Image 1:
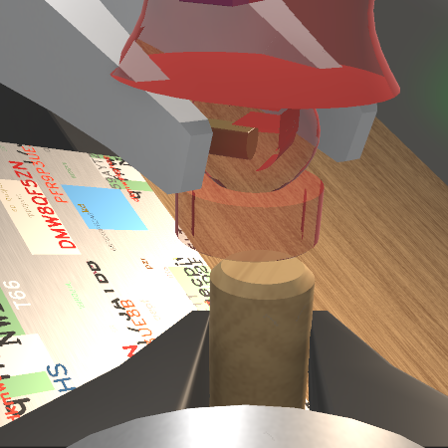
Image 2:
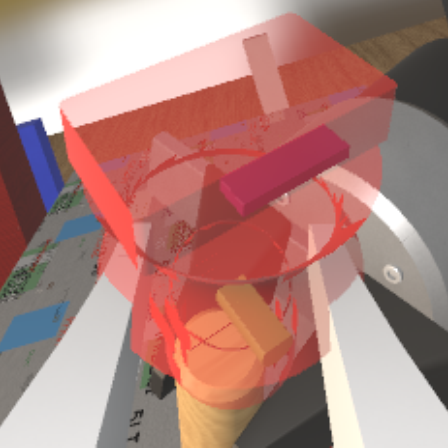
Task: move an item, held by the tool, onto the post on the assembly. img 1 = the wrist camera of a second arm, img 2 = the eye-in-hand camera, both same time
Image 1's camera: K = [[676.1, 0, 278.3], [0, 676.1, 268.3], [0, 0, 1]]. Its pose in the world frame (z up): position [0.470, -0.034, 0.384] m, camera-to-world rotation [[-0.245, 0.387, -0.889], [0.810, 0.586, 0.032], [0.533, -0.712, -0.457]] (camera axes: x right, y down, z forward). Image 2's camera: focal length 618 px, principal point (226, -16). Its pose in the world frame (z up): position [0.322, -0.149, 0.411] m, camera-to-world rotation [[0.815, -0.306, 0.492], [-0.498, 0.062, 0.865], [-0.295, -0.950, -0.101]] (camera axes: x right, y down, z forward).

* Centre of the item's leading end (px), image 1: (247, 231)
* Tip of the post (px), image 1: (262, 266)
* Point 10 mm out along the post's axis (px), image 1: (265, 214)
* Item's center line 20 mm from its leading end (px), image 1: (253, 121)
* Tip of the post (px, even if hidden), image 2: (219, 347)
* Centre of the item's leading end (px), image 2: (230, 340)
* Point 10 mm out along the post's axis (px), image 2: (219, 320)
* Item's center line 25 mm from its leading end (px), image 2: (230, 259)
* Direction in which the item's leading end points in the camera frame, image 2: [0.00, 0.87, 0.50]
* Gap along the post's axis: 6.5 mm
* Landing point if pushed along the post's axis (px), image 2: (230, 357)
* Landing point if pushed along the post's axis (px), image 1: (246, 264)
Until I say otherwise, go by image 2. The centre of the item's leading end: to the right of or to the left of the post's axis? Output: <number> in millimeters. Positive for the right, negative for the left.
2.2
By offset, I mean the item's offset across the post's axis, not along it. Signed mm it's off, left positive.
-2.2 mm
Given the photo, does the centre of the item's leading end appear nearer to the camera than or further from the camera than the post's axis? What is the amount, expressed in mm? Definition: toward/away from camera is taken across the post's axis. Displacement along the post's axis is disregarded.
2.1 mm nearer
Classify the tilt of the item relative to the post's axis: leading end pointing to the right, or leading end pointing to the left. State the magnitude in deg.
0°
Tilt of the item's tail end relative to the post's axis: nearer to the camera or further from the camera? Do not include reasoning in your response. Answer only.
Further
